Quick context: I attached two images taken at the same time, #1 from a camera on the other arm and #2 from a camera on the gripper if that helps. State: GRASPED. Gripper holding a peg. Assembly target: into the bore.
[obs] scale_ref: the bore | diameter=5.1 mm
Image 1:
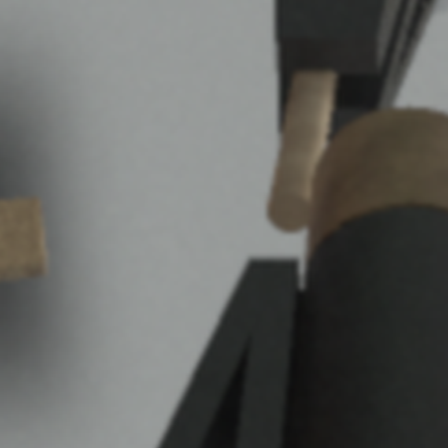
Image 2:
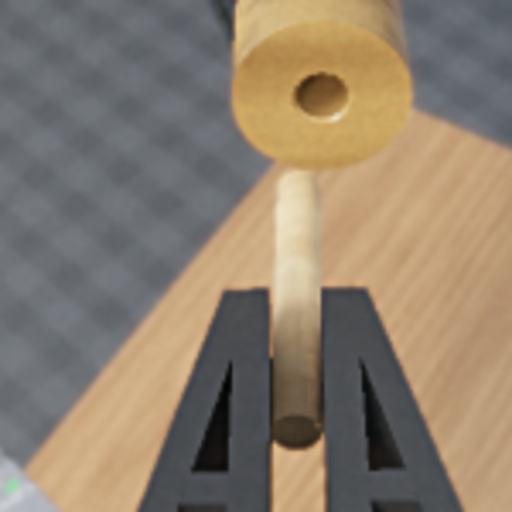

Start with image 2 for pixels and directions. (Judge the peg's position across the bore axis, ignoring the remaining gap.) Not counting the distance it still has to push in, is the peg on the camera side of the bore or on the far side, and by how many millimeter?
On the far side, 10.6 mm.
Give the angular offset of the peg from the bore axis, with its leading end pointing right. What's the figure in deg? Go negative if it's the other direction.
+1
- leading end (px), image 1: x=289, y=213
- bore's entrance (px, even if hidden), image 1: x=409, y=192
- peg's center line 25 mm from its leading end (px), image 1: x=313, y=85
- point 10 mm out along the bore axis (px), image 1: x=409, y=135
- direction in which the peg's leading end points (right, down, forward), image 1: [-0.03, 0.60, -0.80]
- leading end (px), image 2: x=299, y=188
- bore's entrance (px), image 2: x=322, y=98
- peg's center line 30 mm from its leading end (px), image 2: x=296, y=393
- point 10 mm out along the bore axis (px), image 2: x=325, y=159
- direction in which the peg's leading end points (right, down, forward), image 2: [0.00, -0.66, 0.75]
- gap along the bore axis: 0.2 mm
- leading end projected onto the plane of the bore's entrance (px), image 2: x=299, y=186
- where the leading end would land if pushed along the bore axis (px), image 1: x=289, y=214
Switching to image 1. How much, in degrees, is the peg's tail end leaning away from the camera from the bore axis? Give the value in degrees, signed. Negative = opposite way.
+1
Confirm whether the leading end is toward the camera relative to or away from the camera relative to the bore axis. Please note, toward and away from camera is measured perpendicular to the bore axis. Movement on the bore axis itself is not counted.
away
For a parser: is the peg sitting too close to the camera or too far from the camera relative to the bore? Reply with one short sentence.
It is too far from the camera.
